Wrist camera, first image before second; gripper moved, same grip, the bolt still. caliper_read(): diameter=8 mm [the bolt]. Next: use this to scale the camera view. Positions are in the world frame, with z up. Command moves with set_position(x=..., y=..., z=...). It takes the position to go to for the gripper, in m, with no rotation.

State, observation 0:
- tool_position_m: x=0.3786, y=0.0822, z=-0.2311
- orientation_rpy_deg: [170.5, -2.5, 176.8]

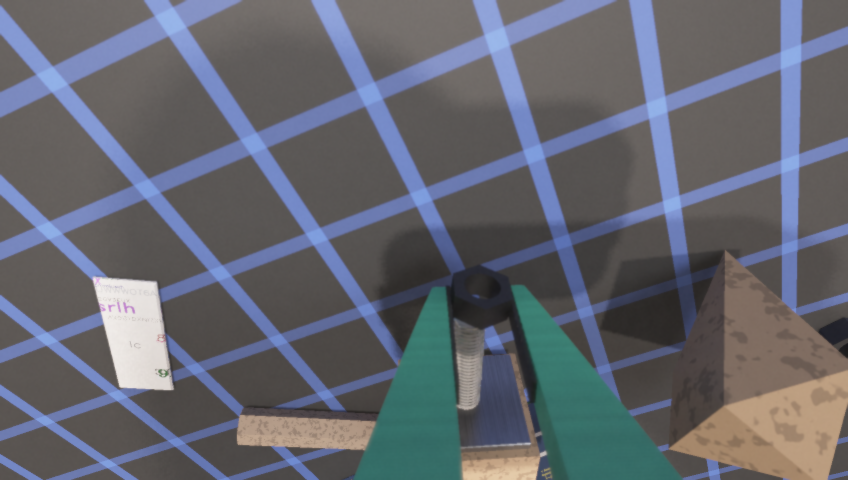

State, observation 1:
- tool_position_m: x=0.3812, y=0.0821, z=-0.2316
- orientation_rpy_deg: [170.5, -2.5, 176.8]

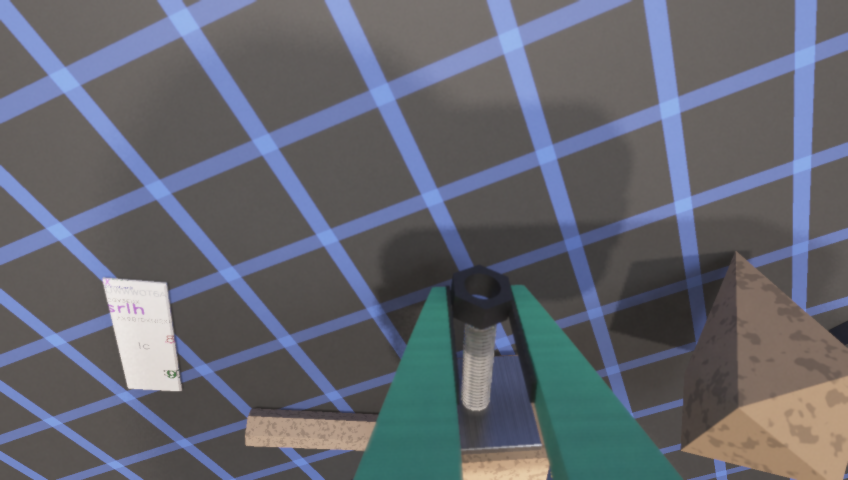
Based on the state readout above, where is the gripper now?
x=0.3812, y=0.0821, z=-0.2316
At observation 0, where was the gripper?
x=0.3786, y=0.0822, z=-0.2311
